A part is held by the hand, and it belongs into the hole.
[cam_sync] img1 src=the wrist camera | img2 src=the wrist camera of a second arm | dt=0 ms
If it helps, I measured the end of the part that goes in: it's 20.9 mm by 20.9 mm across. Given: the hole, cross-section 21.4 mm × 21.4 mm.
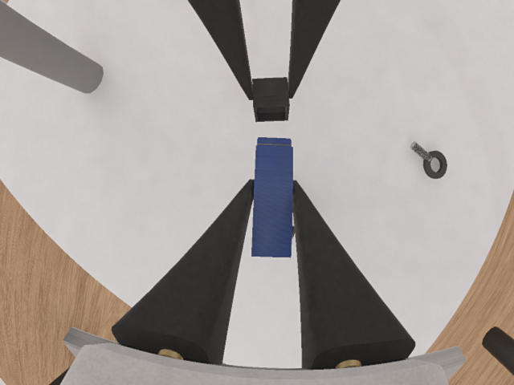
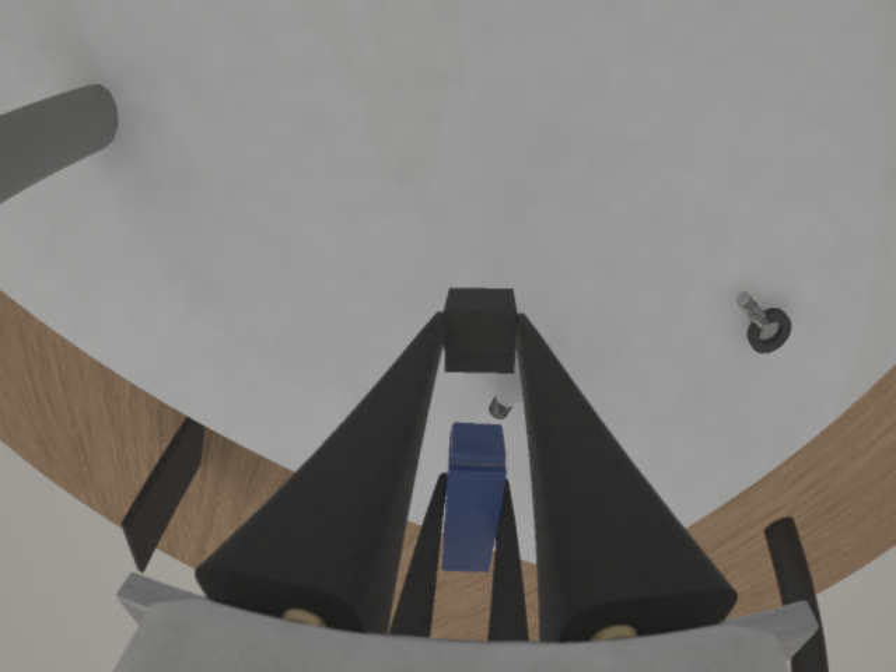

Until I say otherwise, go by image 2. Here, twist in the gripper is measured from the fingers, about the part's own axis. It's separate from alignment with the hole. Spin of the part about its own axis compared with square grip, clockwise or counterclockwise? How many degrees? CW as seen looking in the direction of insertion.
clockwise, 3.3 degrees
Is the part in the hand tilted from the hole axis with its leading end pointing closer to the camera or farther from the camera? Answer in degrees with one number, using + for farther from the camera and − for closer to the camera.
0.7
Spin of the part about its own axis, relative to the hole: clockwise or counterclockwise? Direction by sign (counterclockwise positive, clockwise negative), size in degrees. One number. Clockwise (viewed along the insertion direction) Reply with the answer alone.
-3.3
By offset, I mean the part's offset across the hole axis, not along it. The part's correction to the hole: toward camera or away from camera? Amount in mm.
Away from camera, 13.4 mm.
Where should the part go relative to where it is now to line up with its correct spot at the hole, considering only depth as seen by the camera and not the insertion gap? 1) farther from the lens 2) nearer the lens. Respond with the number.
1
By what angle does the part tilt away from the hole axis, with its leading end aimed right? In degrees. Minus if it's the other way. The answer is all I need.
3.8
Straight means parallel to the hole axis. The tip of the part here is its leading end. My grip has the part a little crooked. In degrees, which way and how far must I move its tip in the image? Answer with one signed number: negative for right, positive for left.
3.8°
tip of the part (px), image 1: [273, 143]
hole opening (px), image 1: [271, 114]
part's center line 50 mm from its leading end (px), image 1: [271, 222]
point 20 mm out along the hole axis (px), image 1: [273, 139]
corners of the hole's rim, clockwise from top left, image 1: [255, 107], [287, 106], [285, 119], [257, 121]
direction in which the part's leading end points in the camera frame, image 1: [0.04, -0.98, 0.18]
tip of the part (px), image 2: [478, 437]
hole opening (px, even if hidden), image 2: [480, 357]
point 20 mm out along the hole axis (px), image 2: [479, 401]
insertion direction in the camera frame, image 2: [-0.02, -0.91, -0.41]
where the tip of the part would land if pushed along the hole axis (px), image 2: [479, 374]
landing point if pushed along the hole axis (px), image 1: [271, 105]
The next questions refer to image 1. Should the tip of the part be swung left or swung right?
It should be swung left.
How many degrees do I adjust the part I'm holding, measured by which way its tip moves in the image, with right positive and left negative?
-3.8°
